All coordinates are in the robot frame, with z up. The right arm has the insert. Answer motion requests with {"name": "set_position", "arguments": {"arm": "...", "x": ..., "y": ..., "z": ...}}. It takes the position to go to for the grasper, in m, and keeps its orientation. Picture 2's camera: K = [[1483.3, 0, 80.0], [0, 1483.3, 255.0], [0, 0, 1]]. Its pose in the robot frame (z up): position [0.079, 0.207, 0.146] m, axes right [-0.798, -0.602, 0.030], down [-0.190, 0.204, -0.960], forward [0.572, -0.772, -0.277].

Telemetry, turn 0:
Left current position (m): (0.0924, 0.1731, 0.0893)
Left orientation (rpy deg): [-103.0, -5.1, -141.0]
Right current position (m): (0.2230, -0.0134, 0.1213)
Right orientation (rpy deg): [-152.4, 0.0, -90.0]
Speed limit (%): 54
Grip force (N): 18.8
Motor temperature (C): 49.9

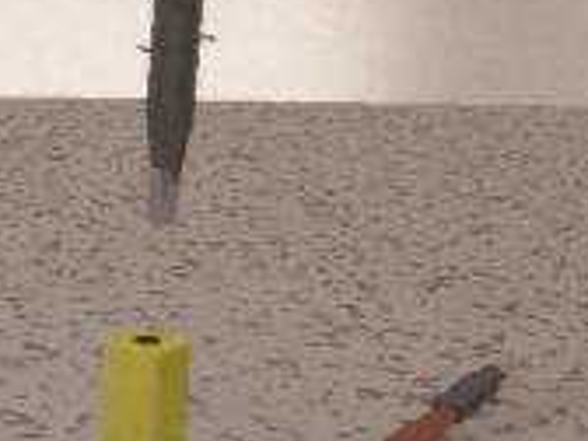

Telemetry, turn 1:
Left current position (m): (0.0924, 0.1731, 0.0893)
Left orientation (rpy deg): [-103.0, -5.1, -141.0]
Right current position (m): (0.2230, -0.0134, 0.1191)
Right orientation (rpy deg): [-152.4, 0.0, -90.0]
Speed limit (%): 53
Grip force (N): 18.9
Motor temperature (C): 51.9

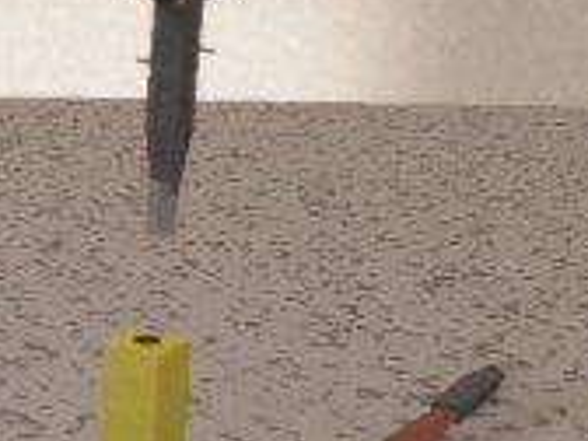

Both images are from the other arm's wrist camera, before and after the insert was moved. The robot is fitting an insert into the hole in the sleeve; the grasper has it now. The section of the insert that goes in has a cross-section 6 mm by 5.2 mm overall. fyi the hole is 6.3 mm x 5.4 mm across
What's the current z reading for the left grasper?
0.0893 m
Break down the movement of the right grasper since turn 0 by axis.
(0.0000, 0.0000, -0.0022)
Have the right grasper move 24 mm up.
{"name": "set_position", "arguments": {"arm": "right", "x": 0.2230, "y": -0.0134, "z": 0.1431}}
